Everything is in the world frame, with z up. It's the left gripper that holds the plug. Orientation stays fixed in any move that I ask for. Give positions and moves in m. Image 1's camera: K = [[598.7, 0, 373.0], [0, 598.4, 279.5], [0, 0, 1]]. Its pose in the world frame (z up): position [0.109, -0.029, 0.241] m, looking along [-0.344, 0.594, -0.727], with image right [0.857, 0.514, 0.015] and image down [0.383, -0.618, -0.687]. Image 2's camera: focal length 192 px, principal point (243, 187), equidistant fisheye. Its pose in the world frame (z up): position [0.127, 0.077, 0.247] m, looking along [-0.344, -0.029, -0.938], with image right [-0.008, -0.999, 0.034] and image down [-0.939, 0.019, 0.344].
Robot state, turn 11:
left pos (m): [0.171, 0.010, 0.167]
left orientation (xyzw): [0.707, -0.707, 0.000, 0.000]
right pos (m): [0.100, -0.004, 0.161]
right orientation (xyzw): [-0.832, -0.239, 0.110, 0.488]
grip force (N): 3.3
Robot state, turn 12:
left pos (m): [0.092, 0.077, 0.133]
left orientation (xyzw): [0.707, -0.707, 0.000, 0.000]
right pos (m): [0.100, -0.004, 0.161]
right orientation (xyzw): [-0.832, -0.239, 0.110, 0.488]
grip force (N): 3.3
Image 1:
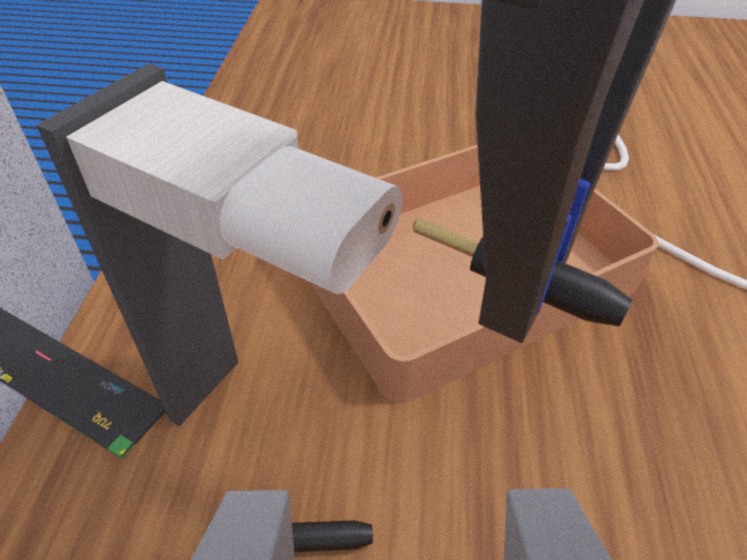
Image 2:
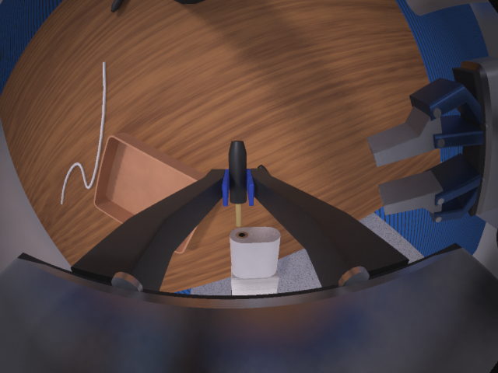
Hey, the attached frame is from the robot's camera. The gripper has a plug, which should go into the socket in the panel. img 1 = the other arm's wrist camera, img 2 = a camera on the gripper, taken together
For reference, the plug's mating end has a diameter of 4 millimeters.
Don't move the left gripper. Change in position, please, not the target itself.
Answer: [0.000, 0.000, 0.000]
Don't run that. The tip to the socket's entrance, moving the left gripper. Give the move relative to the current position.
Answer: [-0.007, -0.002, 0.000]
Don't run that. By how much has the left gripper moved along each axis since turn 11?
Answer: [-0.079, 0.067, -0.034]
